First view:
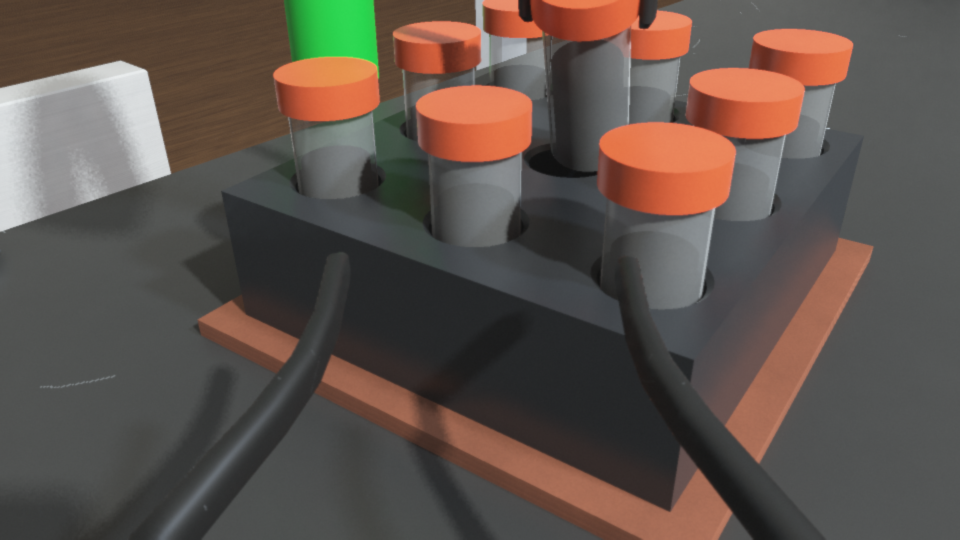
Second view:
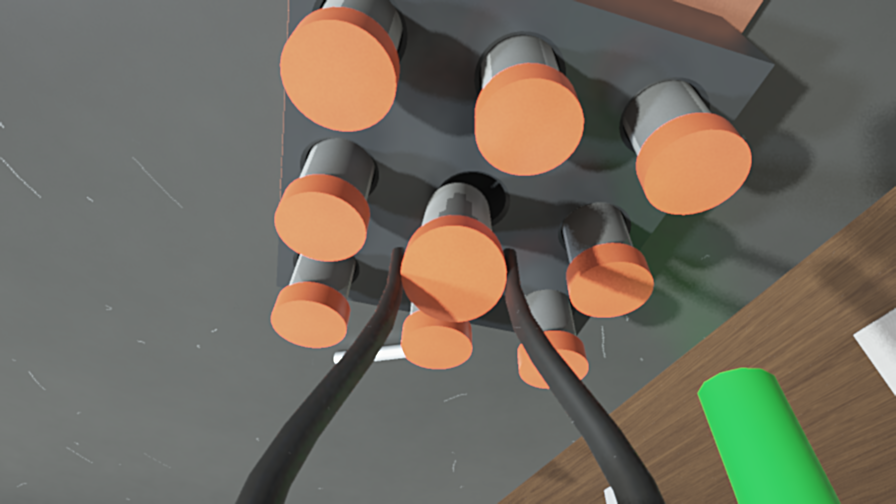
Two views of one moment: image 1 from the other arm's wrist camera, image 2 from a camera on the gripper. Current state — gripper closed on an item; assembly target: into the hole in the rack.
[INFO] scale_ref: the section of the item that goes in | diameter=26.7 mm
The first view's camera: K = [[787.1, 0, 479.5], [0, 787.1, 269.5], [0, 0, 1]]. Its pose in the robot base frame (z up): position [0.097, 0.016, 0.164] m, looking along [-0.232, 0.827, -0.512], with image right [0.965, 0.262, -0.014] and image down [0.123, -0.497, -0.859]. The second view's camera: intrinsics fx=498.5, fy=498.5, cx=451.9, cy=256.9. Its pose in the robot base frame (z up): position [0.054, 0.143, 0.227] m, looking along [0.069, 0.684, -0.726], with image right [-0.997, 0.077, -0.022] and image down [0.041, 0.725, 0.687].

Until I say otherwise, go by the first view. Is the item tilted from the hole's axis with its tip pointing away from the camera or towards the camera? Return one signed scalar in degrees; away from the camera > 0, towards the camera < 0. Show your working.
If it were straight, the item would be seen about 68° from end-on
It's seen about 47° from end-on
Its back end leans 68 - 47 = 21° towards the camera, so its tip points away from the camera
=> +21
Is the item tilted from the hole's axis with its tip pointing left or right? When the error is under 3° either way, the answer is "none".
Right
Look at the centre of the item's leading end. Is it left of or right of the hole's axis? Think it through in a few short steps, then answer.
Tip at (589, 146), hole at (569, 159)
Gap along the axis ≈ 4.5 mm
Pushed straight in, it lands at (588, 158)
Its miss has a component of 18.9 px right
Scale that way ≈ 2.87 px/mm
Offset = 18.9 / 2.87 = 6.6 mm
=> Right
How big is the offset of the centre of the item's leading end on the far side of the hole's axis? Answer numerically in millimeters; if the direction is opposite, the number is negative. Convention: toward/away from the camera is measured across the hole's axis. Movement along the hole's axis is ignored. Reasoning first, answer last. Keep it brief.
The first view: tip at (589, 146), hole at (569, 159)
The second view: tip at (457, 213), hole at (472, 202)
Let g be the gap along the axis, d the offset away from the first view's camera, and s the offset to the right in the first view
s ≈ 6.6 mm
In the first view it looks 4.5 mm out along the axis: 0.92 g + 0.39 d = 4.5
In the second view it looks 4.4 mm out along the axis: 0.6 g + 0.78 d + 0.14 s = 4.4
Solving: g = 4.5 mm, d = 1.0 mm
=> +1.0
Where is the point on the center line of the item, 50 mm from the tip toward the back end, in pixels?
(586, 22)
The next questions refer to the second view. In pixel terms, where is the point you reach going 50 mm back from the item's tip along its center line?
(454, 256)
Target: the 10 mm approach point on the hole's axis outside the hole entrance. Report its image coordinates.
(472, 217)
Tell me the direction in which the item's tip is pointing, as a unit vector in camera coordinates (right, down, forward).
[0.03, -0.37, 0.93]
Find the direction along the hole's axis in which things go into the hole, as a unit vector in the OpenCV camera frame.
[0.02, -0.69, 0.73]
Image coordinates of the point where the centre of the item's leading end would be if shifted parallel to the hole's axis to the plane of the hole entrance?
(458, 206)
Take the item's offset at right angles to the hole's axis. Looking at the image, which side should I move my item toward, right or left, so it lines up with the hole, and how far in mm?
Right, 6.2 mm
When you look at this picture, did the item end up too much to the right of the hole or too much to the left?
left
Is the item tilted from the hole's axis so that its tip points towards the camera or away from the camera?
Away
